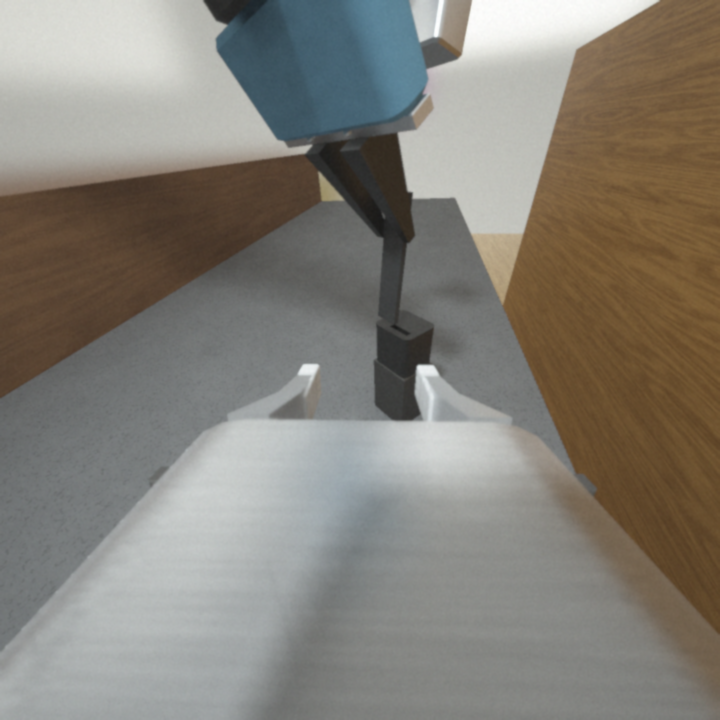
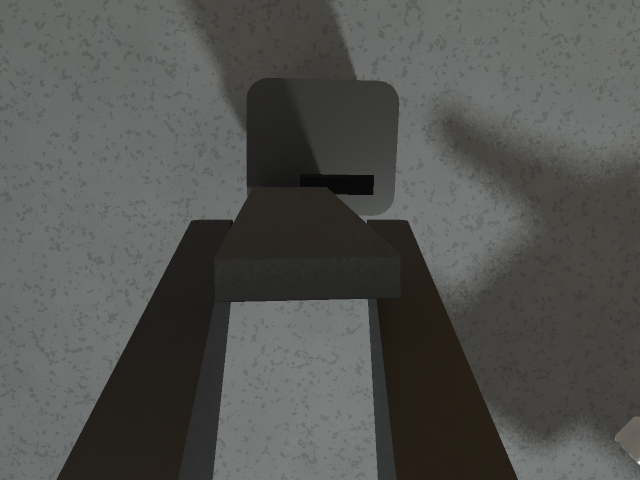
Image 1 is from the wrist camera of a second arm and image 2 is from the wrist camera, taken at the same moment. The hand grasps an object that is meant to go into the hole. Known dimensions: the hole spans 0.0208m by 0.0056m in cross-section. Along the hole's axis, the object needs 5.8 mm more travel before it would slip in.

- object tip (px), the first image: (387, 319)
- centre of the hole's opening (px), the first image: (400, 329)
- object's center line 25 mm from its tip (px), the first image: (390, 292)
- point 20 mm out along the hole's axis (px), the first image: (401, 308)
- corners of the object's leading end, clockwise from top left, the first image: (377, 315), (381, 314), (397, 323), (393, 324)
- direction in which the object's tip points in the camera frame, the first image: [-0.02, 0.80, 0.61]
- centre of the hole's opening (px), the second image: (336, 184)
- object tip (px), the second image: (289, 196)
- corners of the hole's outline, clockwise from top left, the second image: (300, 173), (374, 175), (373, 195), (299, 193)
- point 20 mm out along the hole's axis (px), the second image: (342, 195)
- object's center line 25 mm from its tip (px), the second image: (292, 206)
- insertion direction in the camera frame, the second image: [-0.04, -0.22, 0.97]
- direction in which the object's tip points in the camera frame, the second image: [-0.07, -0.16, 0.98]
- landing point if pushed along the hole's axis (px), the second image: (290, 192)
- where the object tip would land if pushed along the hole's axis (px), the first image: (387, 325)
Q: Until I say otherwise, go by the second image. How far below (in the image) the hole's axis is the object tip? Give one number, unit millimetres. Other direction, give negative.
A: 2
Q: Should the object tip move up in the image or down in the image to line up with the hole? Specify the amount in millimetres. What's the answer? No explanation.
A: 2 mm up
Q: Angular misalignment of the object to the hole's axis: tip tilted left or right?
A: left
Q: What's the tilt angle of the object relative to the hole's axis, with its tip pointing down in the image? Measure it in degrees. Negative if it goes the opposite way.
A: 4
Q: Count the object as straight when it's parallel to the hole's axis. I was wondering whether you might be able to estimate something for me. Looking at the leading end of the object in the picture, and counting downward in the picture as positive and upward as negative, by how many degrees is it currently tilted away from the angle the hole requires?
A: +4°
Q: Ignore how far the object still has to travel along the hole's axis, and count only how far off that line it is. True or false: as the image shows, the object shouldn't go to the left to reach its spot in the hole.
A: True
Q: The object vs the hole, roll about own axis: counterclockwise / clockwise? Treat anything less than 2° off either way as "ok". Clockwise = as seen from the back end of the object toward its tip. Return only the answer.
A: ok
